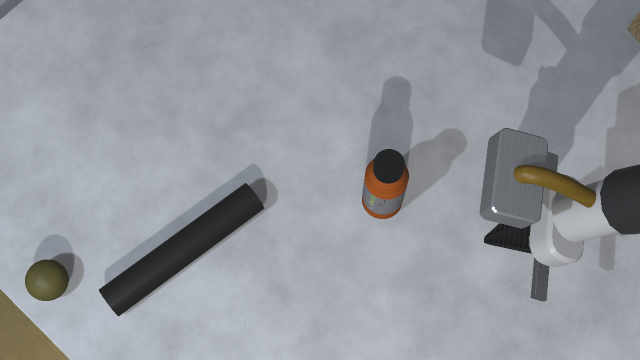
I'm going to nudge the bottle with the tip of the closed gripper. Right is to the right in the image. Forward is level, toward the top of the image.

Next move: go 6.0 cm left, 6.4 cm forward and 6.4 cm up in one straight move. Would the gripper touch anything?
No.
